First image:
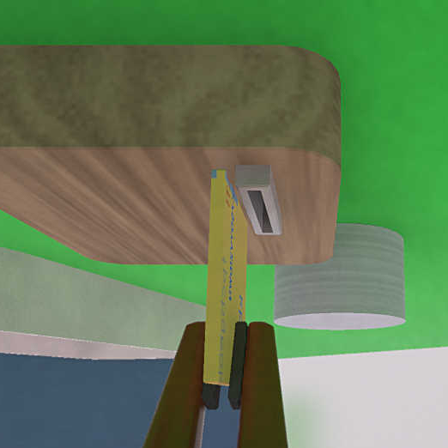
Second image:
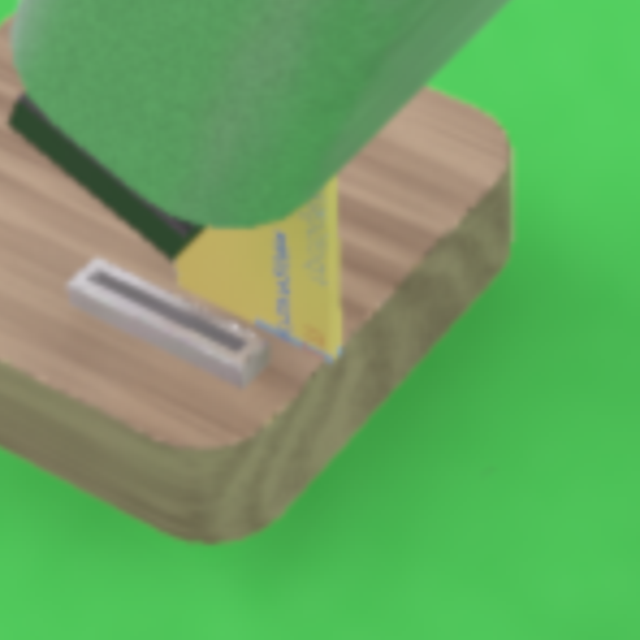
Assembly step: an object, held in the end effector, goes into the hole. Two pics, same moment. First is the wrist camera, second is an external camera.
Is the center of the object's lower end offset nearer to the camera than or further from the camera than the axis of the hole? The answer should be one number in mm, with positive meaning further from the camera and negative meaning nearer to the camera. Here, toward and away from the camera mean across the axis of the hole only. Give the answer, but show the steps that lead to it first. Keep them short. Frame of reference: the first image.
The first image: leading end at [232, 199], hole at [261, 214]
The second image: leading end at [258, 319], hole at [166, 310]
Let g be the gap along the axis, d the offset away from the first image's camera, and s the offset to the right in the first image
s ≈ -5.5 mm
In the first image it looks -2.3 mm out along the axis: 0.94 g + 0.33 d + 0.01 s = -2.3
In the second image it looks 11.3 mm across the axis (right is positive): -0.64 d - 0.77 s = 11.3
Solving: g = 1.5 mm, d = -11.0 mm
Final answer: -11.0
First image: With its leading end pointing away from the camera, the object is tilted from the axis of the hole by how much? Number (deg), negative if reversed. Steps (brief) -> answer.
If it were straight, the object would be seen about 69° from end-on
It's seen about 68° from end-on
Its tail end leans 69 - 68 = 1° nearer to the camera, so its leading end points further from the camera
Final answer: +1
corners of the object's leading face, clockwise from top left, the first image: [211, 169], [225, 169], [247, 223], [237, 223]
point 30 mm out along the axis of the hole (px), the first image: [259, 366]
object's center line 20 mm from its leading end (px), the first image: [228, 312]
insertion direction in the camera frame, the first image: [0.00, -0.99, 0.15]
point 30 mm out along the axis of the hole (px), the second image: [148, 135]
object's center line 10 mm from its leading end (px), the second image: [255, 263]
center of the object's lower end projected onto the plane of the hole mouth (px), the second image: [259, 327]
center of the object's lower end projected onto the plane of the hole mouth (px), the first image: [232, 191]
